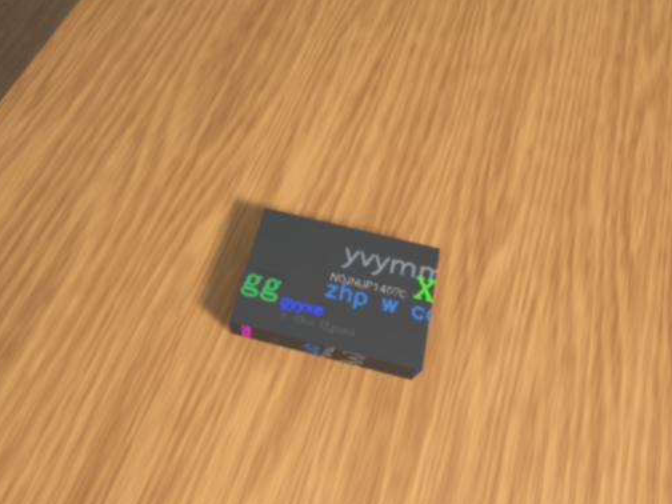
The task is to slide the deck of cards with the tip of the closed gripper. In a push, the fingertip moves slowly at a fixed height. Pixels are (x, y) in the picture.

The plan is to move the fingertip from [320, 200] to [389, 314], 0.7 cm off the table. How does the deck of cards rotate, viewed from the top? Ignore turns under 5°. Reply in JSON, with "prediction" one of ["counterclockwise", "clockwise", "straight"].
{"prediction": "clockwise"}
